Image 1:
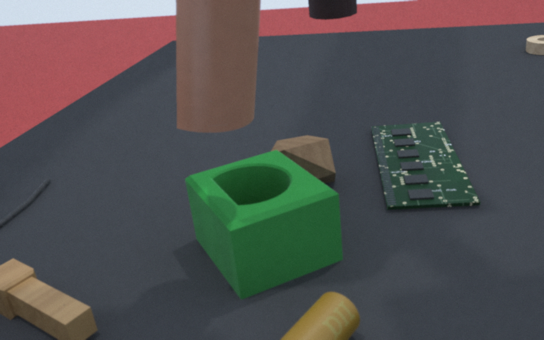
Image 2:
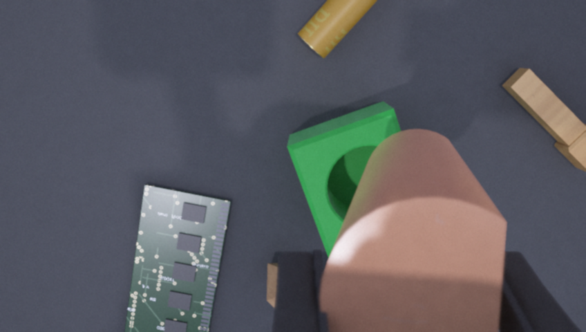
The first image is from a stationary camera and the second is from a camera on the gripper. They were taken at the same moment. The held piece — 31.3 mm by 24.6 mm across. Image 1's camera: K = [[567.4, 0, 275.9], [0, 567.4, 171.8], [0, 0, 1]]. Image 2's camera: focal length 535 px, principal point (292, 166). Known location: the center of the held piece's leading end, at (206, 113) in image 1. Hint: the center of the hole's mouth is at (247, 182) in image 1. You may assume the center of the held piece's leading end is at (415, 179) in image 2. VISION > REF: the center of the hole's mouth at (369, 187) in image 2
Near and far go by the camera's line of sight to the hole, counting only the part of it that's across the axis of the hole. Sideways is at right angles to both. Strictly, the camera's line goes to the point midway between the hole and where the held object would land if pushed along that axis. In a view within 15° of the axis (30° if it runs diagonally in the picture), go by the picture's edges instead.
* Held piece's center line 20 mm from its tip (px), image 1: (207, 53)
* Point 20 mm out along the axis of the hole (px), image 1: (240, 132)
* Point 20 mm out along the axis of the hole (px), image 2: (376, 202)
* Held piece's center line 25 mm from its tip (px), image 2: (418, 197)
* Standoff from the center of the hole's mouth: 33 mm
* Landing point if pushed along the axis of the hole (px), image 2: (398, 158)
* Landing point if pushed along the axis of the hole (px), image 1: (221, 201)
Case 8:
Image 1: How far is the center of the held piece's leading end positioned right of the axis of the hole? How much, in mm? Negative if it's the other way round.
-10
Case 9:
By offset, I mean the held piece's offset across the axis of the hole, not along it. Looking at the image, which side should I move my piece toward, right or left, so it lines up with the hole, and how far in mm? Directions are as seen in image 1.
Right, 10 mm
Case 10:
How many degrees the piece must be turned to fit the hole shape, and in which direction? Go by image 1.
20° counterclockwise
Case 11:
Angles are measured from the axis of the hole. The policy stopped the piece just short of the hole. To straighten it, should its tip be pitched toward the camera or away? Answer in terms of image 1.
Its tip should be pitched toward the camera.
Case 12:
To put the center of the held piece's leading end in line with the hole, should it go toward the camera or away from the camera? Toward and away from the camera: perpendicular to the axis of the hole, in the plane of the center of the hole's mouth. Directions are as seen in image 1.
Away
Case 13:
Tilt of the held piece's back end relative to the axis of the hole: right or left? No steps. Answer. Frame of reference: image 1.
Right
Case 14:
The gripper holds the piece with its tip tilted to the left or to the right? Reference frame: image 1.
The tip is tilted to the left.
